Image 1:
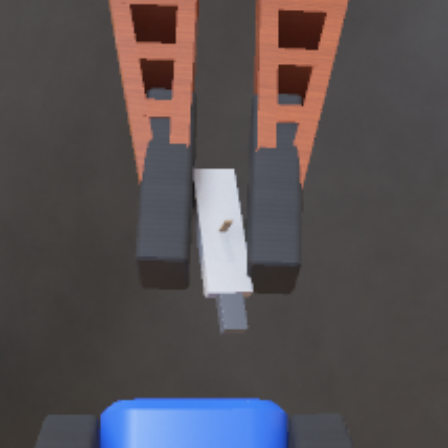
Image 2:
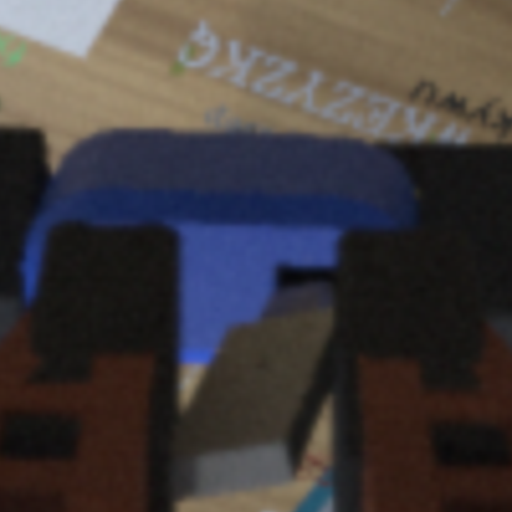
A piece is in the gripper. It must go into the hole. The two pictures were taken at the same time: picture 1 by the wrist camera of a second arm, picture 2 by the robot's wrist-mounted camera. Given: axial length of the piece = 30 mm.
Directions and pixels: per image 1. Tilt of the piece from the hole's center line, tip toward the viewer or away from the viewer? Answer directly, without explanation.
Toward

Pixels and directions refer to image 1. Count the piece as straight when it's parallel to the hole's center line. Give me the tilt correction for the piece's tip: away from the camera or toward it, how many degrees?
Away from the camera, 2°

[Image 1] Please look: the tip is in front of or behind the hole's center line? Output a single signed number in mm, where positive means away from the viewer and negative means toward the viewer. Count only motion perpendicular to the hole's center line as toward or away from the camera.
4.2

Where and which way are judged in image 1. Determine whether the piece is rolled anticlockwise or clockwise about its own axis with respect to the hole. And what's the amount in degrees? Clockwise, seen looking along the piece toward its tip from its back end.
15° anticlockwise

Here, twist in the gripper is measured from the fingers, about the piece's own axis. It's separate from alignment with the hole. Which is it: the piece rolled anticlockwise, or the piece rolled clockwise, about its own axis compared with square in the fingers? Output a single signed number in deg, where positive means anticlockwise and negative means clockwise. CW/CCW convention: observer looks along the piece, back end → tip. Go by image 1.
15

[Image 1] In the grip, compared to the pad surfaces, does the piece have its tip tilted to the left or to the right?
Right
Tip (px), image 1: [234, 331]
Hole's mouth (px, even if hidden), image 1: [234, 406]
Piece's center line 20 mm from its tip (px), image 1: [218, 223]
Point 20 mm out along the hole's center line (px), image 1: [233, 288]
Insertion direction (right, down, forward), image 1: [0.01, 0.93, -0.37]
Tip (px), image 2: [304, 301]
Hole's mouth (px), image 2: [306, 284]
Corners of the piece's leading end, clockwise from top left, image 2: [271, 290], [329, 280], [337, 312], [279, 322]
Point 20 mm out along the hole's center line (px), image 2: [295, 394]
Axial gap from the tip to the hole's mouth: 13.7 mm
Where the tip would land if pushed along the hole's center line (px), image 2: [310, 231]
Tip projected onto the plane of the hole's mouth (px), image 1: [235, 411]
